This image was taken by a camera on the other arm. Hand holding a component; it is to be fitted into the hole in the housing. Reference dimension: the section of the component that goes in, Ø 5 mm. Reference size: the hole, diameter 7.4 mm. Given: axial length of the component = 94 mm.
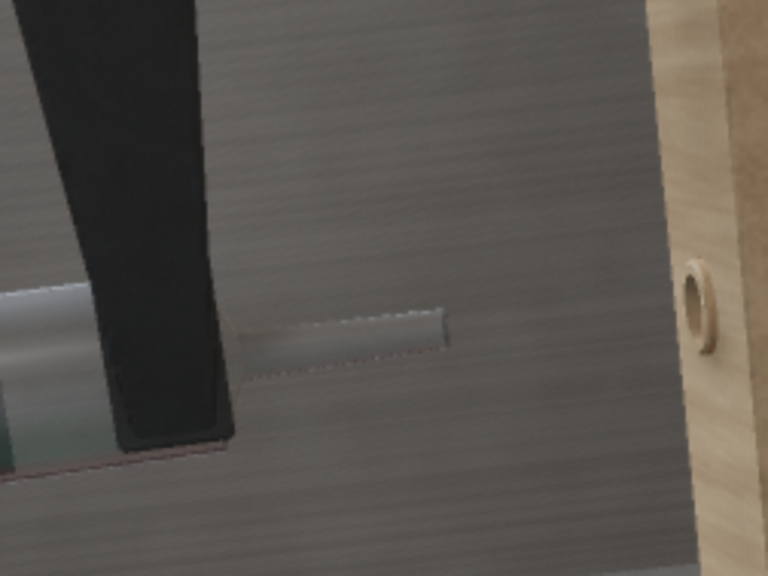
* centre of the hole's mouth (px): (693, 308)
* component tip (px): (445, 328)
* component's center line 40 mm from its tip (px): (63, 381)
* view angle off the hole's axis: 75.7°
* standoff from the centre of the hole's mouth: 27.0 mm
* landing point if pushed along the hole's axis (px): (691, 294)
